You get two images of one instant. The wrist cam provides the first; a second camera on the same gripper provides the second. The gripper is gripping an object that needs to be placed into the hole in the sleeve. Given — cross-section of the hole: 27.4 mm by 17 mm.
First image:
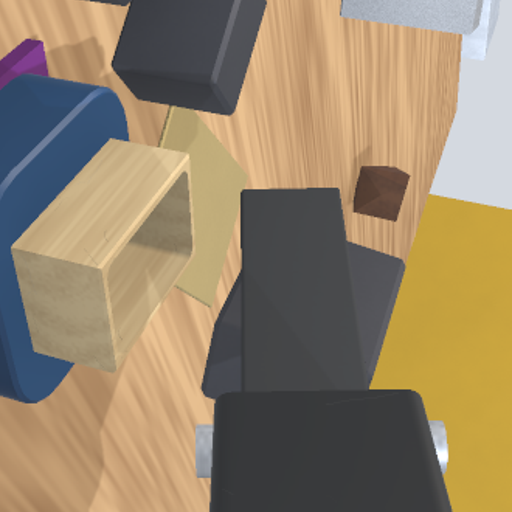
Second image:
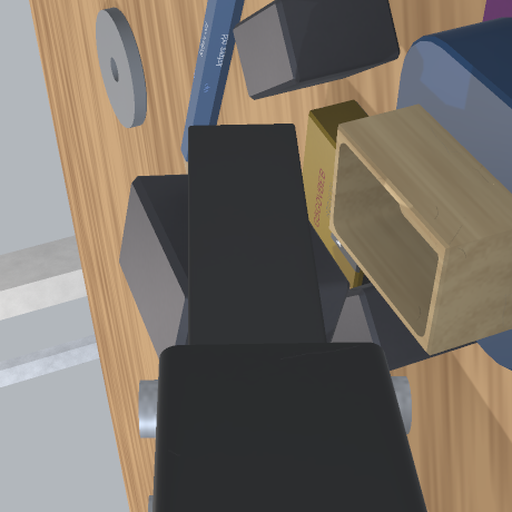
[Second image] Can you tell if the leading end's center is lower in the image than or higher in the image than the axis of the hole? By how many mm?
Lower, 0.9 mm
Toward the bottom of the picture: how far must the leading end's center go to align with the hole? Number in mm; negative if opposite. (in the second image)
-0.9
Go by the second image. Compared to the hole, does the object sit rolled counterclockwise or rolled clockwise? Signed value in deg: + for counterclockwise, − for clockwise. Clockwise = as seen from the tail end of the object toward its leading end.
0
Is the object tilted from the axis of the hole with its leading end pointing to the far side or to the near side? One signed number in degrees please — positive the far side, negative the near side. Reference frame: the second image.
5
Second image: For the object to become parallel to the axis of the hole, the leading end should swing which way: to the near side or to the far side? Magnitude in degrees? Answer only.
Near side, 5 degrees
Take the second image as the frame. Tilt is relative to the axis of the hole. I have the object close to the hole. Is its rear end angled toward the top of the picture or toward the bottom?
Top
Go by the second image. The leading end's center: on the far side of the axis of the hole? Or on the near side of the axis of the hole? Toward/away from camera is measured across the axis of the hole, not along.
Near side
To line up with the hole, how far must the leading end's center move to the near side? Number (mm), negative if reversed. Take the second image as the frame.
-3.2
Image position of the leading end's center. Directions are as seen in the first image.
(233, 302)
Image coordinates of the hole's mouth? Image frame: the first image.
(154, 261)
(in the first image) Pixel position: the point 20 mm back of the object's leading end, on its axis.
(364, 347)
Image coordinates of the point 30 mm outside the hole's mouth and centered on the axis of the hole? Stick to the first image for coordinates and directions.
(345, 305)
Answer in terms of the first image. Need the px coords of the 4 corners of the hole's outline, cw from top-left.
(187, 166), (193, 253), (119, 360), (105, 270)
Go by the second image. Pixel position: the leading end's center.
(301, 267)
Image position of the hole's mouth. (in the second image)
(380, 237)
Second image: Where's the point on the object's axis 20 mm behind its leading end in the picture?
(162, 276)
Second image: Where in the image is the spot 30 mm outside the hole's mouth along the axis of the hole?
(185, 293)
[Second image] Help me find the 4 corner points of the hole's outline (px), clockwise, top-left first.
(340, 137), (440, 249), (423, 342), (332, 227)
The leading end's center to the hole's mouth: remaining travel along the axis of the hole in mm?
14.1 mm
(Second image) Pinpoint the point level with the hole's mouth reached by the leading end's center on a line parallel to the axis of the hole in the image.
(392, 240)
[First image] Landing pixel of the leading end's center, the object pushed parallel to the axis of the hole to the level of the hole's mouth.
(146, 281)
